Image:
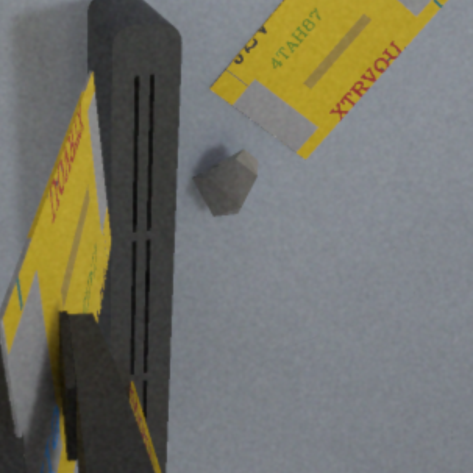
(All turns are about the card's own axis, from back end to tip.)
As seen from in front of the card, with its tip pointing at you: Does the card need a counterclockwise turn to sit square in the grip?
yes
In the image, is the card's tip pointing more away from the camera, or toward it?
away
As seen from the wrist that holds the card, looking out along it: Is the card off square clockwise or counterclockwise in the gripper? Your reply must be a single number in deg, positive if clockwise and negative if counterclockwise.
-6
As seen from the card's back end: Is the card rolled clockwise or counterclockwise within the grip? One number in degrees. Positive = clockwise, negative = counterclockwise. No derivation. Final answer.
-6
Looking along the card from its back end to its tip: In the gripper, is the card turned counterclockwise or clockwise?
counterclockwise
